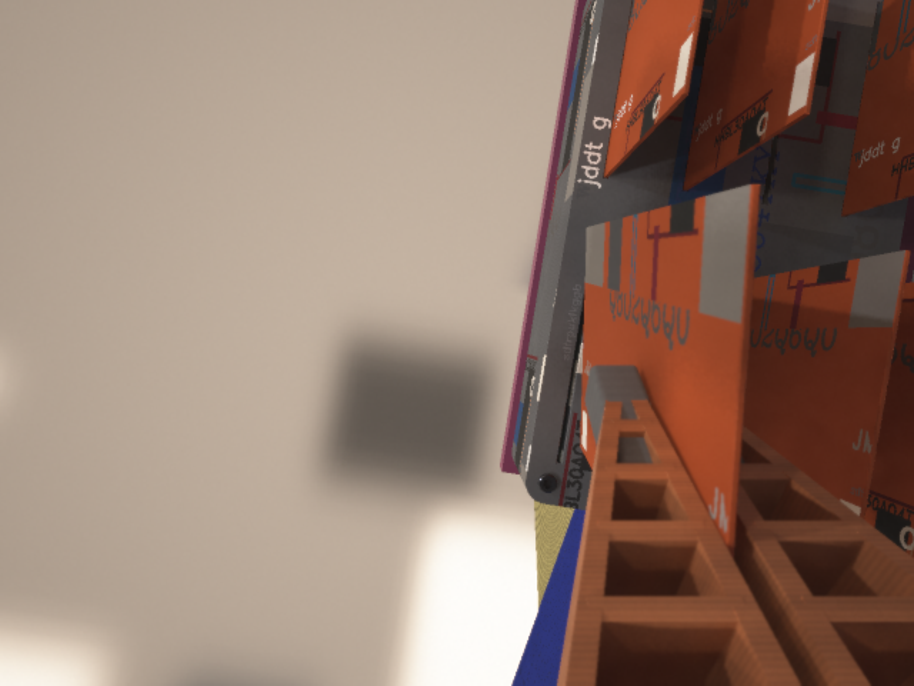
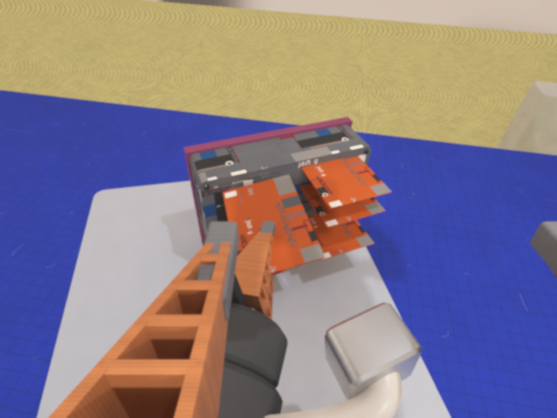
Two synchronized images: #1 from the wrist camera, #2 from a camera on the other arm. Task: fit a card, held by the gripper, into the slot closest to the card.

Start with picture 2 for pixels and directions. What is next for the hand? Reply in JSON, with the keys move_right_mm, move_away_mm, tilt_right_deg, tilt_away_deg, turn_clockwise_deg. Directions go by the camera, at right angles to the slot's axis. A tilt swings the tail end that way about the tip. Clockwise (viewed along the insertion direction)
{"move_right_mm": -4.5, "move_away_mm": -1.7, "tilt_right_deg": 7, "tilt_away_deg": 4, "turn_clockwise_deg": 9}
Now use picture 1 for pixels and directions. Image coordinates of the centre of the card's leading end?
[584, 339]
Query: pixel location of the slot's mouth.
[576, 358]
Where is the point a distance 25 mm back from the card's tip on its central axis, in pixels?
[606, 357]
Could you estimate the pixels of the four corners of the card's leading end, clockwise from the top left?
[586, 233], [590, 233], [583, 440], [580, 440]
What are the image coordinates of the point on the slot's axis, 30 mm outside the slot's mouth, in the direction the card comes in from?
[606, 364]
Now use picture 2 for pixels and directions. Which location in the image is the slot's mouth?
[247, 180]
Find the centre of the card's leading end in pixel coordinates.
[256, 183]
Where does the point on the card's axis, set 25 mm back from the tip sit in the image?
[262, 204]
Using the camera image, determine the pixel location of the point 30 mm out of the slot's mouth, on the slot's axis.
[260, 204]
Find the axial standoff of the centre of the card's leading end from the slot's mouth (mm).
6.1
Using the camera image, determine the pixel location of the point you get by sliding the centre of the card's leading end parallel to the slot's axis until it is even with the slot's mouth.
[253, 178]
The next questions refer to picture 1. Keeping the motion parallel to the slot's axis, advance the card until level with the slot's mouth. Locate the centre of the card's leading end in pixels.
[579, 339]
